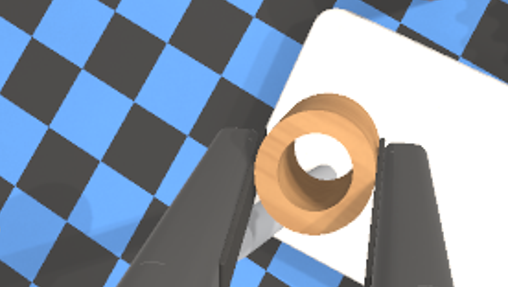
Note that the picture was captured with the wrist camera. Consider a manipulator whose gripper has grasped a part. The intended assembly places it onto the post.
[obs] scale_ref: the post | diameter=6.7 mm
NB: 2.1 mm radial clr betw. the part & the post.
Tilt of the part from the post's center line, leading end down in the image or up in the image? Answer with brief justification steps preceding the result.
Leading end at (327, 146)
10 mm back along its center line: (321, 158)
If it were straight, that would be at (312, 154)
The difference has a component of 4.1 px down in the image
At about 6.74 px/mm, that's 4.1 / 6.74 = 0.6 mm
Its tail end leans asin(0.6 / 10) = 3° that way, so its leading end points up in the image
Answer: Up
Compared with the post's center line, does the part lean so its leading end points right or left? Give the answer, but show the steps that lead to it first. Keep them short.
Leading end at (327, 146)
10 mm back along its center line: (321, 158)
If it were straight, that would be at (312, 154)
The difference has a component of 9.3 px right
At about 6.32 px/mm, that's 9.3 / 6.32 = 1.5 mm
Its tail end leans asin(1.5 / 10) = 9° that way, so its leading end points left
Answer: Left
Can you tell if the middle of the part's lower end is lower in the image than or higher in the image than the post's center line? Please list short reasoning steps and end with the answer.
Leading end at (327, 146), post at (233, 240)
Gap along the axis ≈ 2.9 mm
Pushed straight on, it lands at (331, 144)
Its miss has a component of 98.7 px up in the image
Scale that way ≈ 6.2 px/mm
Offset = 98.7 / 6.2 = 15.9 mm
Answer: Higher
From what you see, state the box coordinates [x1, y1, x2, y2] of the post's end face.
[214, 219, 252, 261]
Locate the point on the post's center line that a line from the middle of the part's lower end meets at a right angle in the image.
(227, 244)
